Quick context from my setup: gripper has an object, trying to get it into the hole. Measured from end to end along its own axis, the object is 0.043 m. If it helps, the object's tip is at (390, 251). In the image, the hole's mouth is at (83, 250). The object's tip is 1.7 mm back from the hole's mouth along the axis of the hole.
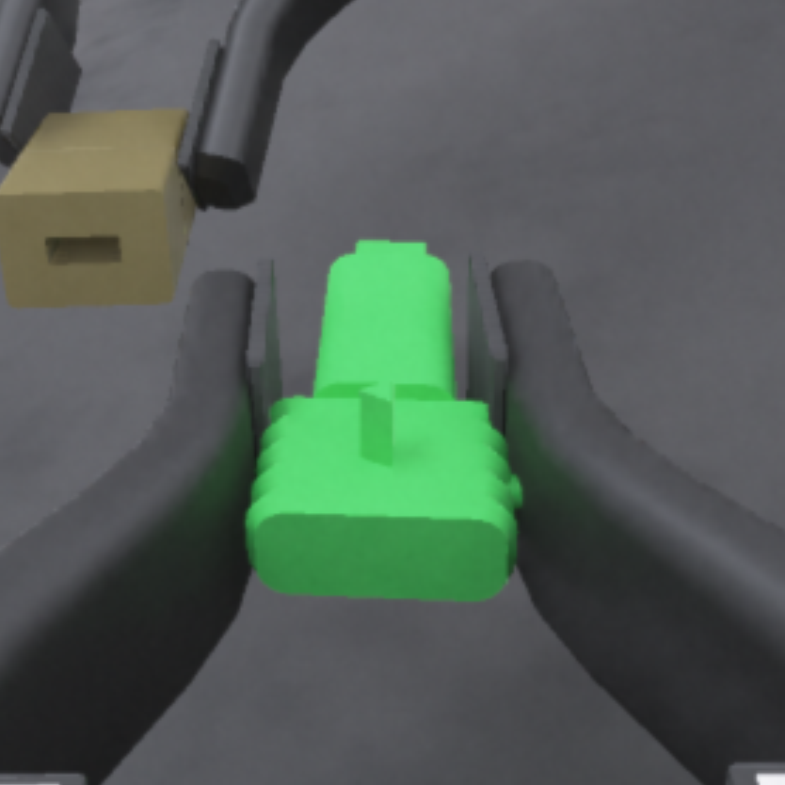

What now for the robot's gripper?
Tilt the object's back end 3 deg to the right, pivoting on its tip. Shift the object 0.0303 m to the left and 0.0064 m further from the camera. Then slide it straight in.
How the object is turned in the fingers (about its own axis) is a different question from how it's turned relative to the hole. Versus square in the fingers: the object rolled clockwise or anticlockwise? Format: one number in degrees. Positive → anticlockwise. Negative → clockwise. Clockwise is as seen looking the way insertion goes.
-1
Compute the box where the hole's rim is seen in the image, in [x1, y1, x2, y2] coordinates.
[44, 235, 122, 265]
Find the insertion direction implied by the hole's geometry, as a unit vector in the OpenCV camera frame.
[0.02, -0.39, 0.92]
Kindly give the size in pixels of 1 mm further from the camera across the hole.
8.7
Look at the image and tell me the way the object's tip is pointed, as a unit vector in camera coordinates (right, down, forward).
[0.08, -0.40, 0.91]
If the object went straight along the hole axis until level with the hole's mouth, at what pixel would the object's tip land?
(390, 243)
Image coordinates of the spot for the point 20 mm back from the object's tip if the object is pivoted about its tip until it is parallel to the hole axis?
(401, 360)
